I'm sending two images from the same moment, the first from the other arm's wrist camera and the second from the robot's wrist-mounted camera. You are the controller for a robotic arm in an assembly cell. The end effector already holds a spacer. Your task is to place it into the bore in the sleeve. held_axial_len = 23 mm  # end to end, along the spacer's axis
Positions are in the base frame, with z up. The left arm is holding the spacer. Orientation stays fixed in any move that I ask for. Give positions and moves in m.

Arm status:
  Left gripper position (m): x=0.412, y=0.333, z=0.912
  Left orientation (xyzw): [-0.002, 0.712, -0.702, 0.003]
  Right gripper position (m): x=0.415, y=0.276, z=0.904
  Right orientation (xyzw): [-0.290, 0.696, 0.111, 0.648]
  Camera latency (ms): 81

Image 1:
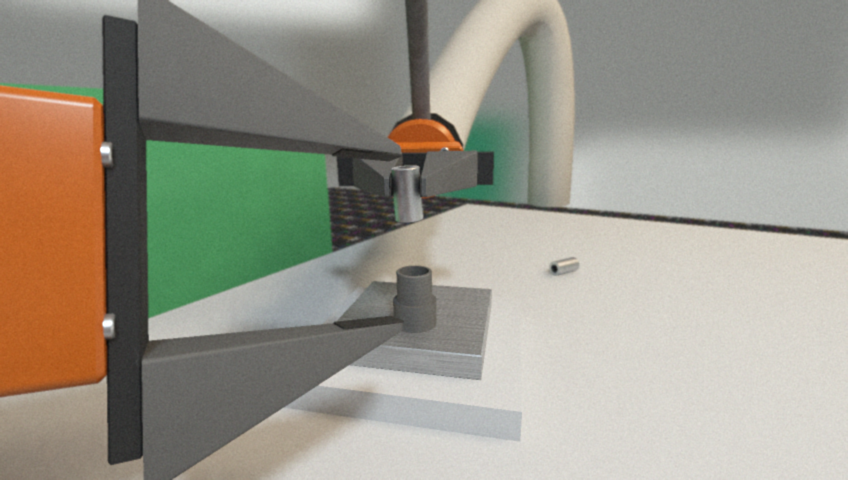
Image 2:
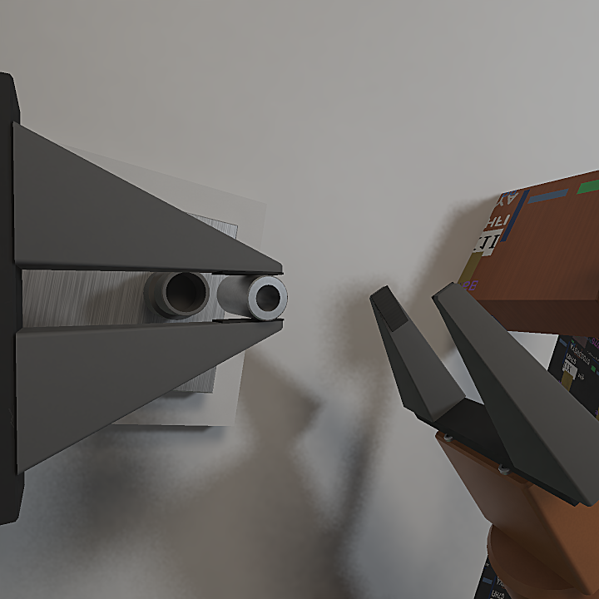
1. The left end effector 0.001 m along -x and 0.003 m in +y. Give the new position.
x=0.411, y=0.336, z=0.912
